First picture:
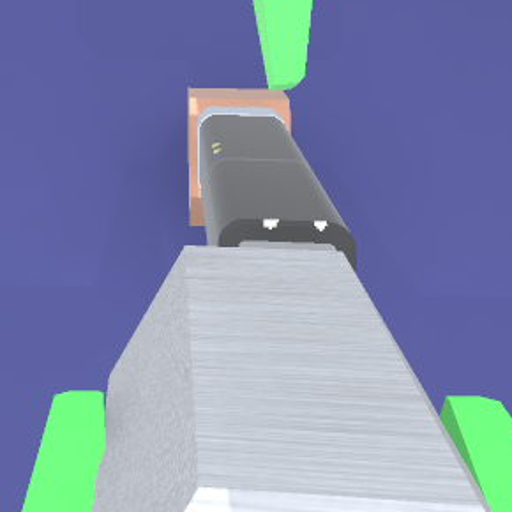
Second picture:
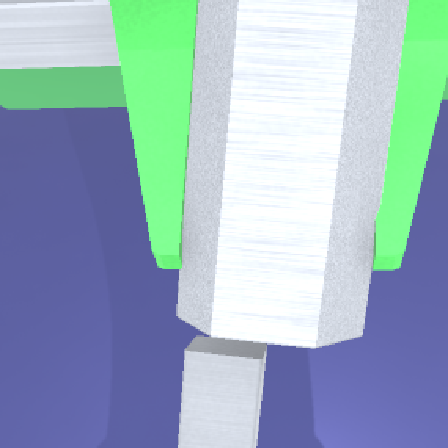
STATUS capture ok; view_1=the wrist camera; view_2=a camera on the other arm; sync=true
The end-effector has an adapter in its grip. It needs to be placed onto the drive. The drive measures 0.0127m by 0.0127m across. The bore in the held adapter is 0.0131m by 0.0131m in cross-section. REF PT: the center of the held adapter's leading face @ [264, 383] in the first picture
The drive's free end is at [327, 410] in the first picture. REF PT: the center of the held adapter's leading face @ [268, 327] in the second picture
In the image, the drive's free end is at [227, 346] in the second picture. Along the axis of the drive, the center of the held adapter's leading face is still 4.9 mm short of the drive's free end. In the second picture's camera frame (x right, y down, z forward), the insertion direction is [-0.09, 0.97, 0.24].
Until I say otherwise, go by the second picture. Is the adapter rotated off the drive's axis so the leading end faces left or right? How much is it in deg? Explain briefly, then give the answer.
Leading end at [268, 327]
30 mm back along its center line: [288, 131]
If it were straight, that would be at [288, 131]
The difference has a component of 0.0 px left
At about 6.69 px/mm, that's 0.0 / 6.69 = 0.0 mm
Its back end leans asin(0.0 / 30) = 0° that way
Answer: 0 degrees
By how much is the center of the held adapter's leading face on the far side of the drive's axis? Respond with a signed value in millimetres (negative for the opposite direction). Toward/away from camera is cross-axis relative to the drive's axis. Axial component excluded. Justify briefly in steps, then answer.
The second picture: leading end at [268, 327], drive at [227, 346]
The first picture: leading end at [264, 383], drive at [327, 410]
Let g be the gap along the axis, d the offset away from the second picture's camera, and s the offset to the right in the second picture
s ≈ 6.3 mm
In the second picture it looks 3.7 mm out along the axis: 0.98 g + 0.22 d - 0.01 s = 3.7
In the first picture it looks -3.7 mm out along the axis: 0.39 g + 0.89 d - 0.22 s = -3.7
Solving: g = 4.9 mm, d = -4.7 mm
Answer: -4.7
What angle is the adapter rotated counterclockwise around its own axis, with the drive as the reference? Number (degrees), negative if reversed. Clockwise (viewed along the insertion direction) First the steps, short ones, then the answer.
Across its leading end, its midline runs from [181, 317] to [356, 336]
Matched to the drive, that would run from [181, 317] to [356, 336]
So it's rolled about 0°
Answer: 0
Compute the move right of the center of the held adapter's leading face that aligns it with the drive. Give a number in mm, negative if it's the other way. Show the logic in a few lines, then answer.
Leading end at [268, 327], drive at [227, 346]
Gap along the axis ≈ 4.9 mm
Pushed straight on, it lands at [265, 356]
Its miss has a component of 37.9 px right
Scale that way ≈ 6.05 px/mm
Offset = 37.9 / 6.05 = 6.3 mm
Answer: -6.3
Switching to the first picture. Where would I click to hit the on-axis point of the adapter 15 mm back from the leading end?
[279, 453]
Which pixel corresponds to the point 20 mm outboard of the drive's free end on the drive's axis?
[361, 511]
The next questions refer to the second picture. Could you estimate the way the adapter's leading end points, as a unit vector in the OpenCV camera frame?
[-0.09, 0.97, 0.24]
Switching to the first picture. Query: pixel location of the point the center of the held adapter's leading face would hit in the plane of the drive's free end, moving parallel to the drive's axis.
[260, 364]
